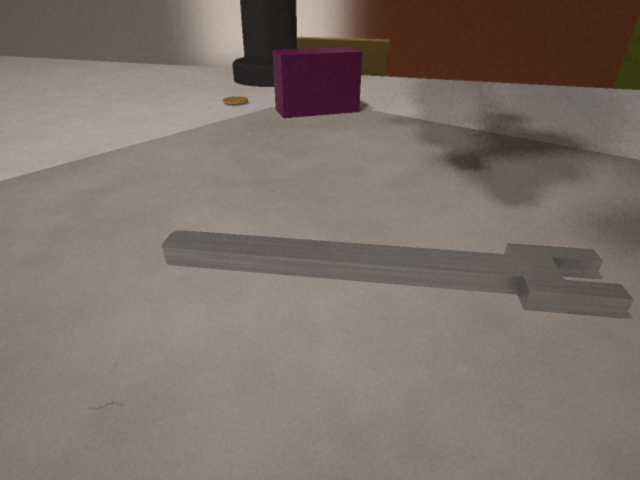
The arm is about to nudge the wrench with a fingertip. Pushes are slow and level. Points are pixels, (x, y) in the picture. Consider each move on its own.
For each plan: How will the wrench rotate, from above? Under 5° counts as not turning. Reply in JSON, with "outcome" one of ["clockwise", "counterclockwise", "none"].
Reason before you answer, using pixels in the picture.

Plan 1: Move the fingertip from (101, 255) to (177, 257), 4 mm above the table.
Center of mass: (395, 264)
The line of the push goes through the center of mass.
That leaves almost no lever to turn it.
Answer: {"outcome": "none"}

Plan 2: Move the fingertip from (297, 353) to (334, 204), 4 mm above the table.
Center of mass: (395, 264)
Looking along the push, its line passes 28 mm left of the center of mass.
Pushing on the left turns it clockwise.
Answer: {"outcome": "clockwise"}

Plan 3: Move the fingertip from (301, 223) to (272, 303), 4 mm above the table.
Center of mass: (395, 264)
Looking along the push, its line passes 40 mm right of the center of mass.
Pushing on the right turns it counterclockwise.
Answer: {"outcome": "counterclockwise"}

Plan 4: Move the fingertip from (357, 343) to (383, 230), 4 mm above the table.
Center of mass: (395, 264)
Looking along the push, its line passes 7 mm left of the center of mass.
Pushing on the left turns it clockwise.
Answer: {"outcome": "clockwise"}

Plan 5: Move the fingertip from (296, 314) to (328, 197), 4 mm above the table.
Center of mass: (395, 264)
Looking along the push, its line passes 31 mm left of the center of mass.
Pushing on the left turns it clockwise.
Answer: {"outcome": "clockwise"}
